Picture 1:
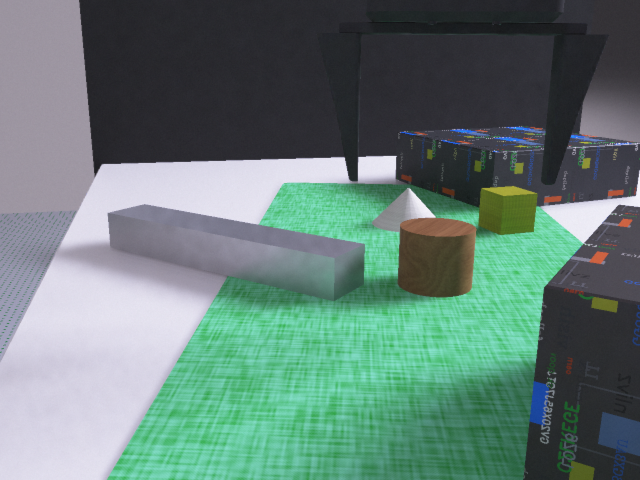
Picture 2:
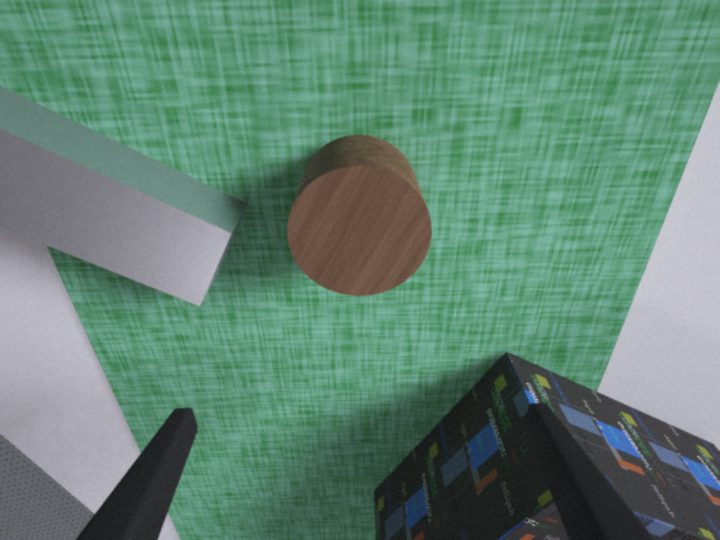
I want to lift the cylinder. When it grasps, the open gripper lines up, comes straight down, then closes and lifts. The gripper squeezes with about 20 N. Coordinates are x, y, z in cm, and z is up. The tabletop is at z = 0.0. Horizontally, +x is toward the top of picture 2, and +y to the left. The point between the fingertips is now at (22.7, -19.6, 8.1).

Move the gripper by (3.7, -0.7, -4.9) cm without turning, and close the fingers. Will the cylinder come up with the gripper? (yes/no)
yes

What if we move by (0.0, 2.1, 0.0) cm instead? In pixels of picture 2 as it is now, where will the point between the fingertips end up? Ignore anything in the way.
(295, 415)

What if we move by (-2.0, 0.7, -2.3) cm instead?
(342, 402)

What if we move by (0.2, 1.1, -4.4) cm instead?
(333, 326)

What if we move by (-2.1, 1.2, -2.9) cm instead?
(331, 392)

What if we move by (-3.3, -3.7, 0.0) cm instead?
(461, 474)

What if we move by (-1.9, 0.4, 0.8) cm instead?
(350, 471)

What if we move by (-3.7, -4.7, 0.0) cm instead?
(485, 480)

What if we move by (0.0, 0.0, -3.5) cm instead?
(360, 343)
